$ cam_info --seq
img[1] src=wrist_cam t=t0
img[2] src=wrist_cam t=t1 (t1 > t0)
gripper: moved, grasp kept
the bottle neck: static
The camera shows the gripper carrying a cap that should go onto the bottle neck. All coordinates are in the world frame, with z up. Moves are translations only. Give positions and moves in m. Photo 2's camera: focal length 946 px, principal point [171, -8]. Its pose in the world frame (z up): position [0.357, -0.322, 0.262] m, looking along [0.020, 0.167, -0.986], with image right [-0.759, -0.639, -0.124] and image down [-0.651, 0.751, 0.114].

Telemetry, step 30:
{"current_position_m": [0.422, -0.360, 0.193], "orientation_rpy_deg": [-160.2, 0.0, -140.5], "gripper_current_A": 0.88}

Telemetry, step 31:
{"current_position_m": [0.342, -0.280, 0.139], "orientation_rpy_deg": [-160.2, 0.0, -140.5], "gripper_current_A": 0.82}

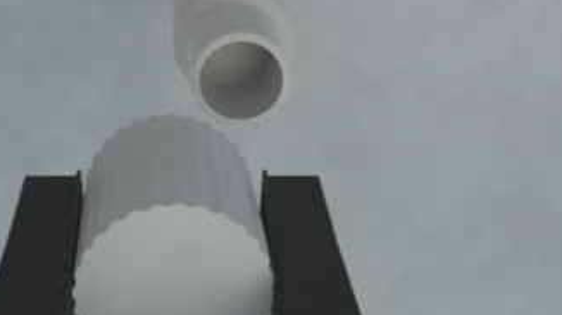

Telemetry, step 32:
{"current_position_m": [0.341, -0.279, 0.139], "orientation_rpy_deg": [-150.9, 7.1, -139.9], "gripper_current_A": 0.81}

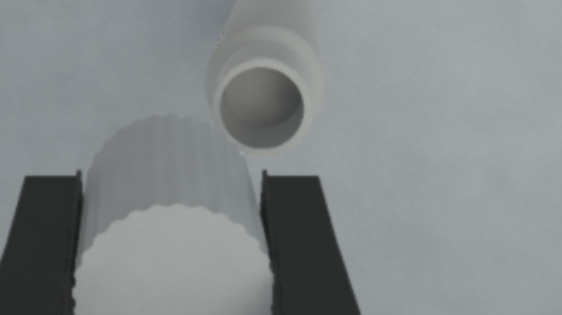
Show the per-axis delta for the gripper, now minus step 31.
[-0.001, 0.001, 0.000]

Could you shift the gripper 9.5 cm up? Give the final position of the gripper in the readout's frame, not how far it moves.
[0.341, -0.279, 0.234]
